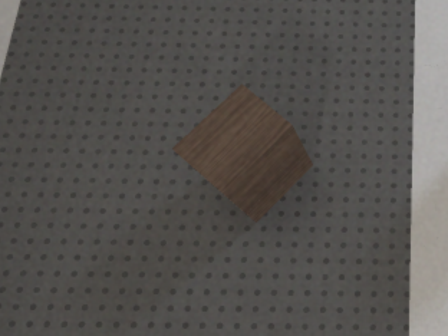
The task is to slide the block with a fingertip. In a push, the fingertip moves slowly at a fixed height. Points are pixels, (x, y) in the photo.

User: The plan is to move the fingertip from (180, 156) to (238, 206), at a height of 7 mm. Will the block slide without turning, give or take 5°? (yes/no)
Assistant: no
